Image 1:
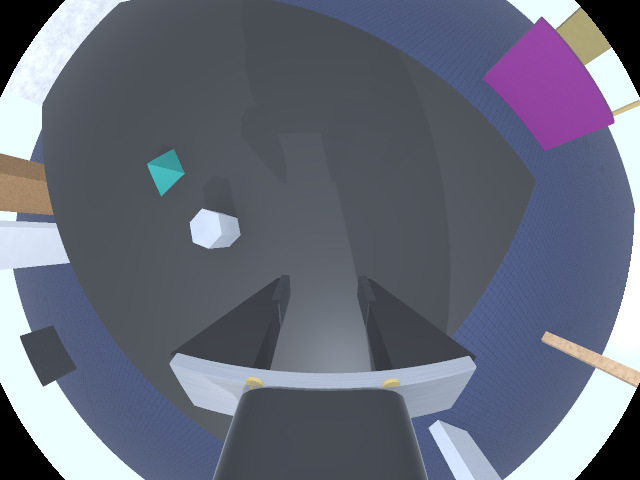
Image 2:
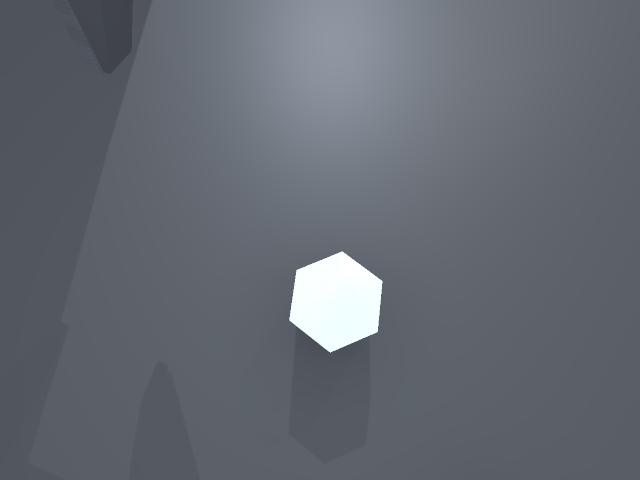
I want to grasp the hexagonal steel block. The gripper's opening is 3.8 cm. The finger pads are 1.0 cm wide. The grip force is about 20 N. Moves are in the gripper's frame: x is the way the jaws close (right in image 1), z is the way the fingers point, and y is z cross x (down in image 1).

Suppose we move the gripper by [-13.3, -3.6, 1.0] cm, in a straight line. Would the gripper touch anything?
No.

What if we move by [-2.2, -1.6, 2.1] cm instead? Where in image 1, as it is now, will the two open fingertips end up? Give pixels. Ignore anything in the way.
[261, 246] and [320, 247]

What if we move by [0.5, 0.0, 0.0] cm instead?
[299, 285] and [366, 285]
